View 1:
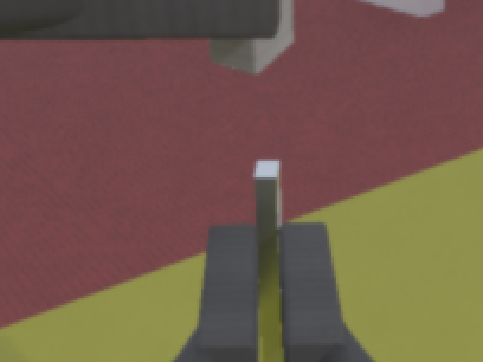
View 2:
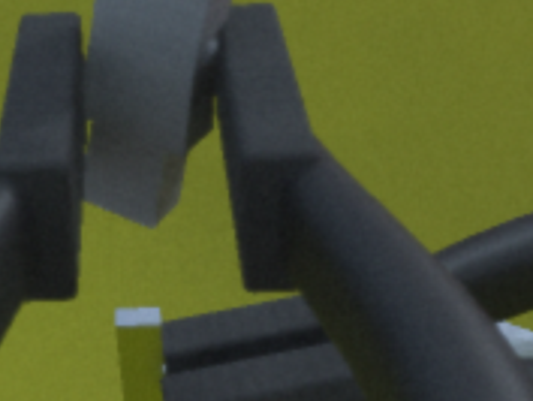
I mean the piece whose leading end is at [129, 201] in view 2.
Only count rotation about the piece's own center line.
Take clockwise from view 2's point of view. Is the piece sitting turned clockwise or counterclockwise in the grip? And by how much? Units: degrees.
28° clockwise
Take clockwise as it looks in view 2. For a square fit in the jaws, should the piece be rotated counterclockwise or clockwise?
counterclockwise
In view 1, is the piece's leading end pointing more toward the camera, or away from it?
away
